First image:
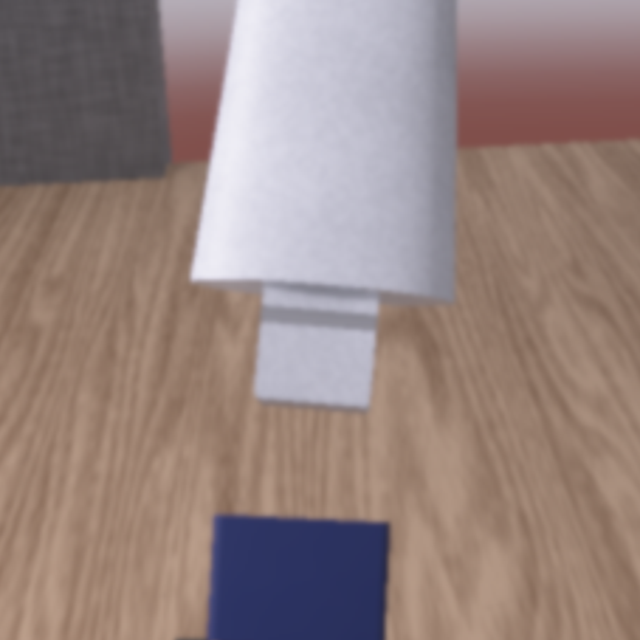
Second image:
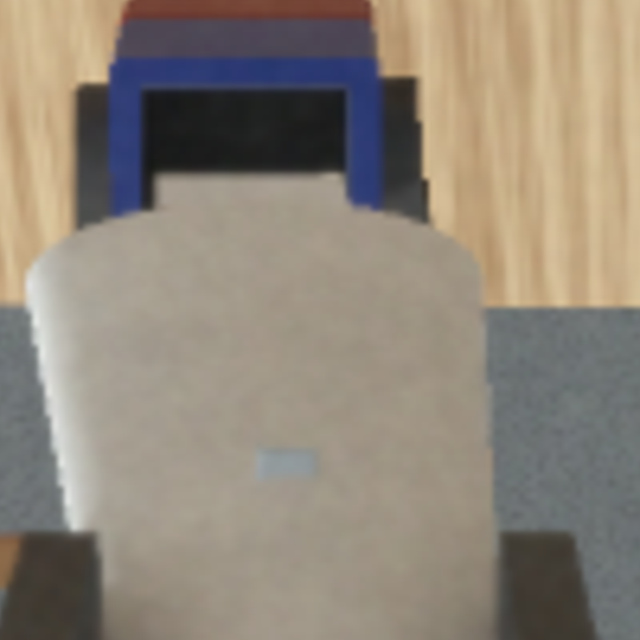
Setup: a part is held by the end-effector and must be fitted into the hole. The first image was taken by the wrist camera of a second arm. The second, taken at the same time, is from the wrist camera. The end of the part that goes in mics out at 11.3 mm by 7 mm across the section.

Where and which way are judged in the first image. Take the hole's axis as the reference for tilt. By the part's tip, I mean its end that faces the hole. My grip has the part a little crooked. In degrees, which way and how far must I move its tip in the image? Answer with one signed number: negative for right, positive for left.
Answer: -2.3°
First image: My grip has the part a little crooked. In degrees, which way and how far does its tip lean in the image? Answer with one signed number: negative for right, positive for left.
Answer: 2.3°
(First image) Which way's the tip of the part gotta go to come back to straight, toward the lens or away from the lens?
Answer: Toward
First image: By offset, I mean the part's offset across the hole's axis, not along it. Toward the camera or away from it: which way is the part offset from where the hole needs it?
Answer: Toward
